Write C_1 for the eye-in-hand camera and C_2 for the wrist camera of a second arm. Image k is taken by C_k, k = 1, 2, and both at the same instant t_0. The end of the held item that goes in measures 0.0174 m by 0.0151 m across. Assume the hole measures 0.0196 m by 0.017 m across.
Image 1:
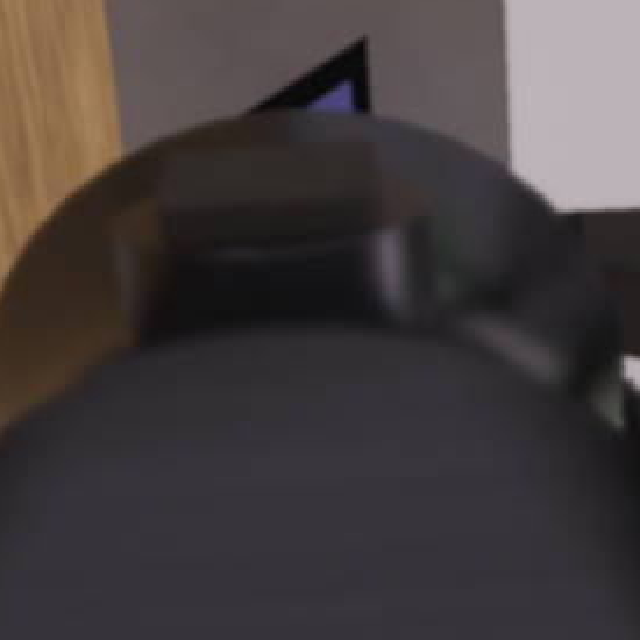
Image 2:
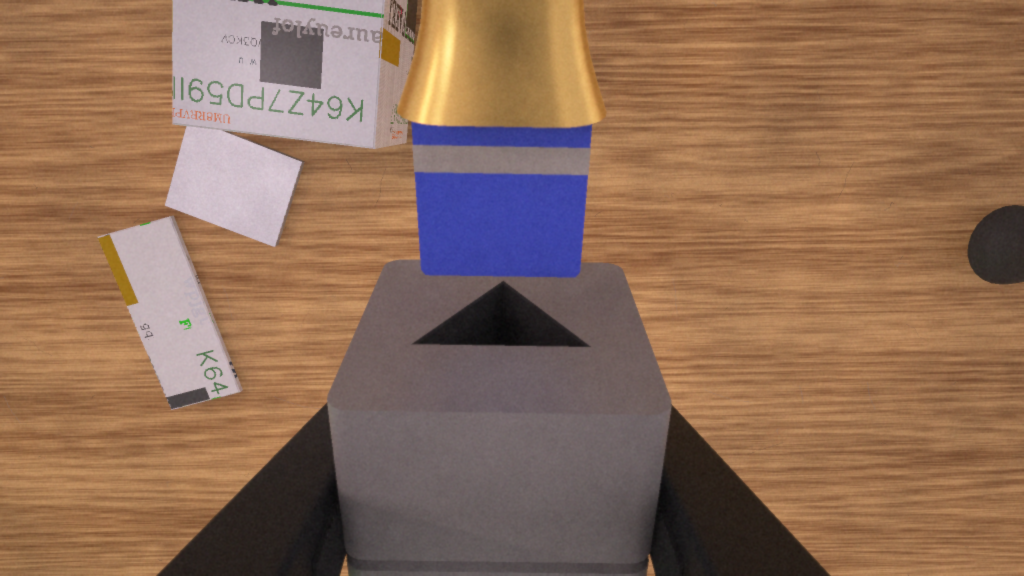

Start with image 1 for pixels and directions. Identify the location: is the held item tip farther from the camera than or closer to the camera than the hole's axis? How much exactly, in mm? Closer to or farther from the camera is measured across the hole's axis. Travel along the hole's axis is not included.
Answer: farther, 0.3 mm
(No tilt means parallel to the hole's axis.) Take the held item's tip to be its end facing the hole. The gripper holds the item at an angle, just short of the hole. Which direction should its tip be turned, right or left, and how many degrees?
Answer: Right, 6 degrees
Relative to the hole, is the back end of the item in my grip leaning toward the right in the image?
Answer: Yes
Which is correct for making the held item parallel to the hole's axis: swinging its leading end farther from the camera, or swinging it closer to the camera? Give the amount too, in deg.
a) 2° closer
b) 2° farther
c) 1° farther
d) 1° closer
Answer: a
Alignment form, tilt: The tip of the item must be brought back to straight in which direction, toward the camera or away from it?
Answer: The tip must be brought back 2° toward the camera.
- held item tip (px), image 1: (300, 174)
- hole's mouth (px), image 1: (312, 140)
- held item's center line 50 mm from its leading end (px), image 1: (303, 464)
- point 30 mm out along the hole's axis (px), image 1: (271, 269)
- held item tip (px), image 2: (501, 255)
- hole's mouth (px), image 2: (502, 321)
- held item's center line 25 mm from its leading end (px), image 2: (503, 29)
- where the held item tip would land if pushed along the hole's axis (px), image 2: (500, 320)
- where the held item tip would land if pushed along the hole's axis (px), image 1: (310, 142)
